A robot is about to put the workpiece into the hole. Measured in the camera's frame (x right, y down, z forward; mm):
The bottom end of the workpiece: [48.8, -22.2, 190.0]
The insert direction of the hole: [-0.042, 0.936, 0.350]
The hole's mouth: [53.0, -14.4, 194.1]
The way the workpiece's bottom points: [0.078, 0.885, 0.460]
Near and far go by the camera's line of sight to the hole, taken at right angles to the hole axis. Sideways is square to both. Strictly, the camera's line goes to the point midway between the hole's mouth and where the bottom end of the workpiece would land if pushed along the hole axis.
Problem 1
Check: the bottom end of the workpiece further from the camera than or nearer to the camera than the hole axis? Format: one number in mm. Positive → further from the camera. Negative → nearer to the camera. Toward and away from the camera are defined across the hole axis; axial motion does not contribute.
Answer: -2.4
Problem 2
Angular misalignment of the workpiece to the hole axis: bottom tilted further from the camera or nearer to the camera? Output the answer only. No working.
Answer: Further
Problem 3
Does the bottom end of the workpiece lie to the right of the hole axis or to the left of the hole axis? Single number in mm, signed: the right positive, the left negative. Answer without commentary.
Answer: -4.1
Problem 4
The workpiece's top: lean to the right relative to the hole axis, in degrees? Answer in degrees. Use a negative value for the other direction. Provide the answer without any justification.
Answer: -4.7
